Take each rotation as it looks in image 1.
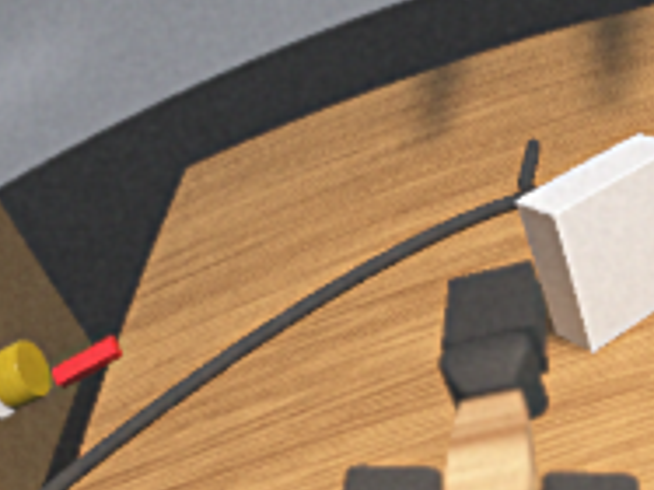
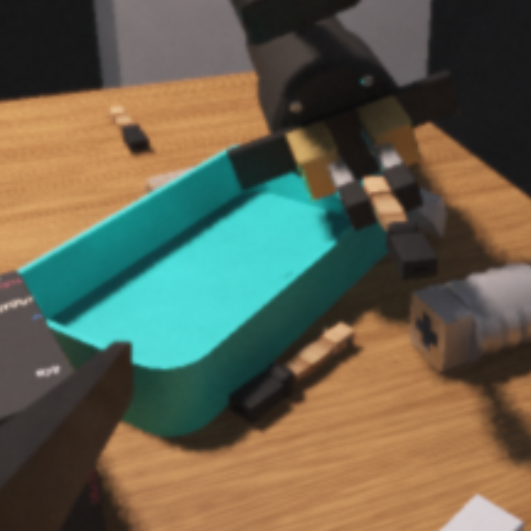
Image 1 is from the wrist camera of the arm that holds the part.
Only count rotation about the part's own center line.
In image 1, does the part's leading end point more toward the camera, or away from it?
away
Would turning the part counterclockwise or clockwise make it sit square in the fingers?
clockwise
